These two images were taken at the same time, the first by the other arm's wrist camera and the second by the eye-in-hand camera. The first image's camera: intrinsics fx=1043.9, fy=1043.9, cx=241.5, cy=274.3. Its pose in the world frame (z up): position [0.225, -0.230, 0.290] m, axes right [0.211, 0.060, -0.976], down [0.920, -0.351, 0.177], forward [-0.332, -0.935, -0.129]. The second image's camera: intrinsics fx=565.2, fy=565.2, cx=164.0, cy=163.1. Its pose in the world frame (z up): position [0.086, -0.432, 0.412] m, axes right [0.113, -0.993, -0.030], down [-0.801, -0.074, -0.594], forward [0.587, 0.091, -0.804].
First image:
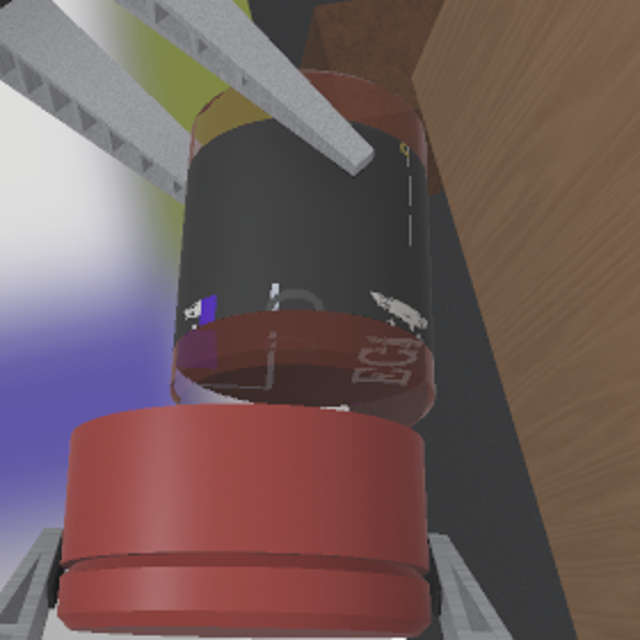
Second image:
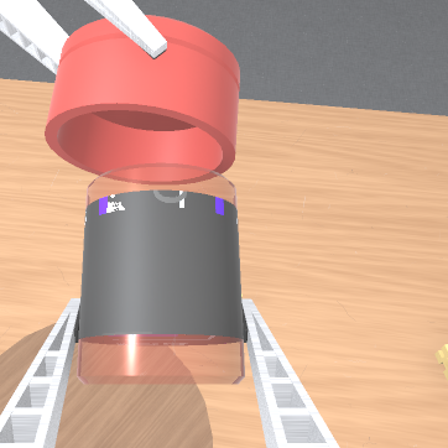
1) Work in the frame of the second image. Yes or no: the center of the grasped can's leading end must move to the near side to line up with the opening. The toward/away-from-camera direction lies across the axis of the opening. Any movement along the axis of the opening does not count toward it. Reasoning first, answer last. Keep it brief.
The second image: leading end at (161, 187), opening at (139, 150)
The first image: leading end at (301, 409), opening at (246, 444)
Let g be the gap along the axis, d the offset away from the second image's camera, and s the offset to the right in the second image
s ≈ 8.3 mm
In the second image it looks 11.0 mm out along the axis: 0.91 g + 0.41 d - 0.01 s = 11.0
In the first image it looks 9.7 mm across the axis (right is positive): 1.0 d + 0.06 s = 9.7
Solving: g = 8.0 mm, d = 9.2 mm
=> yes

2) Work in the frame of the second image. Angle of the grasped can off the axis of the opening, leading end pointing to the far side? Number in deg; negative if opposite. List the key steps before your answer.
If it were straight, the grasped can would be seen about 70° from end-on
It's seen about 71° from end-on
Its rear end leans 71 - 70 = 1° to the far side, so its leading end points to the near side
=> -1

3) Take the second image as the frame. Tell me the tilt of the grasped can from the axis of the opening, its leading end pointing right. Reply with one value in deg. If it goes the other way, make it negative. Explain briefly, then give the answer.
Leading end at (161, 187)
50 mm back along its center line: (161, 349)
If it were straight, that would be at (143, 348)
The difference has a component of 17.9 px right
At about 3.44 px/mm, that's 17.9 / 3.44 = 5.2 mm
Its rear end leans asin(5.2 / 50) = 6° that way, so its leading end points left
=> -6
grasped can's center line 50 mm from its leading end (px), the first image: (306, 174)
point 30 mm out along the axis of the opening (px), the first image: (249, 280)
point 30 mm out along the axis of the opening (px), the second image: (127, 242)
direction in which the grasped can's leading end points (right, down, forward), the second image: [0.00, -0.93, 0.36]
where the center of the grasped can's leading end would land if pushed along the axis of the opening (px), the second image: (164, 164)
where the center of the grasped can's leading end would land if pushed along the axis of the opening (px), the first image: (301, 454)
